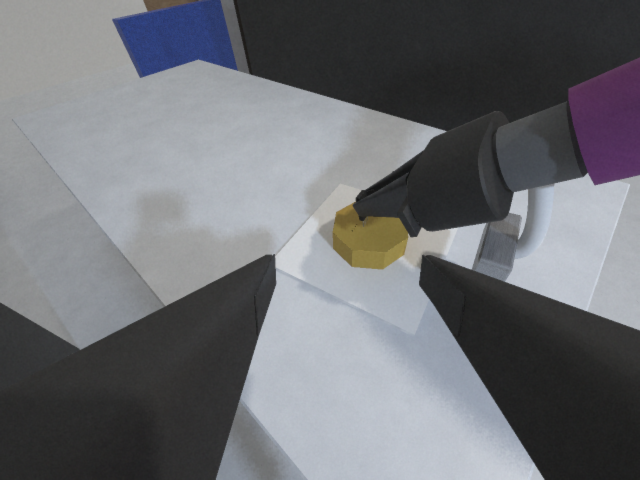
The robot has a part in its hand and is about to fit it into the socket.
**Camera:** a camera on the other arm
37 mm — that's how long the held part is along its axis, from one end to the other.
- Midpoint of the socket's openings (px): (354, 227)
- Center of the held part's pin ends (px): (365, 223)
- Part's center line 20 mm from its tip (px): (363, 207)
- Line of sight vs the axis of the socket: 45°
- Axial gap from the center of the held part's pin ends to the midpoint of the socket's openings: 6.6 mm
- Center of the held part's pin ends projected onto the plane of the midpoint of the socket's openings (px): (365, 227)
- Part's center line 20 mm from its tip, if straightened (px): (366, 208)
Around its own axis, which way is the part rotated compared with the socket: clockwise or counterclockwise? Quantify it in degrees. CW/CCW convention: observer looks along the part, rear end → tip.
Unclear from this view: somewhere between 22° clockwise and 10° counterclockwise. A closer look or another angle would help.
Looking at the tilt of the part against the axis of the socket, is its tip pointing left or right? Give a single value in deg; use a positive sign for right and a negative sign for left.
11
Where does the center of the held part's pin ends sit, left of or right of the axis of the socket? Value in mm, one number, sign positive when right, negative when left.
11.5
